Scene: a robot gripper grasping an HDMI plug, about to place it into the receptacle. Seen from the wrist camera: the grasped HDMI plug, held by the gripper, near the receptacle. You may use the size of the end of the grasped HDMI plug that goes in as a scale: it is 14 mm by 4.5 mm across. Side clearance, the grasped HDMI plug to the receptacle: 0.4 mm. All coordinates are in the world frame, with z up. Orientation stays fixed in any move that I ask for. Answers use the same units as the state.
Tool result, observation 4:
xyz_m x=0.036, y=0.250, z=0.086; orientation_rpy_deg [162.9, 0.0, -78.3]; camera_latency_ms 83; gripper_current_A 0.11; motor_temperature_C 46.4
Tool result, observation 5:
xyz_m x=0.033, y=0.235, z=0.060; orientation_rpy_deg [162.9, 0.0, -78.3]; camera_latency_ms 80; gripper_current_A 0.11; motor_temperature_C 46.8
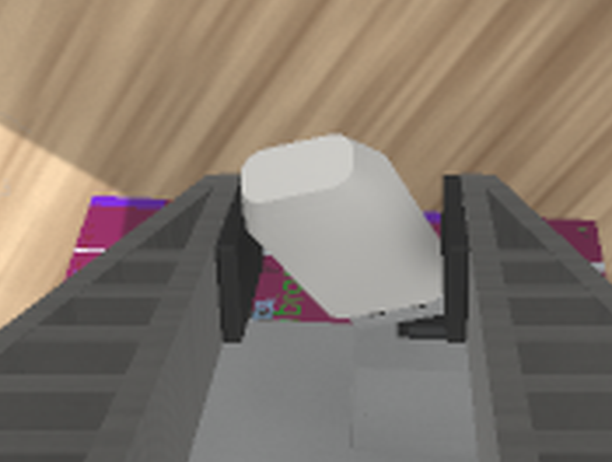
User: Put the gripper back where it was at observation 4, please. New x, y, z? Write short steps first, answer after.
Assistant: Now at x=0.033, y=0.235, z=0.060
Move by x=0.003, y=0.015, z=0.026
x: 0.033 + 0.003 = 0.036
y: 0.235 + 0.015 = 0.250
z: 0.060 + 0.026 = 0.086
=> x=0.036, y=0.250, z=0.086
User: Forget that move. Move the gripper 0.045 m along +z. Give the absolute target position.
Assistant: x=0.033, y=0.235, z=0.105
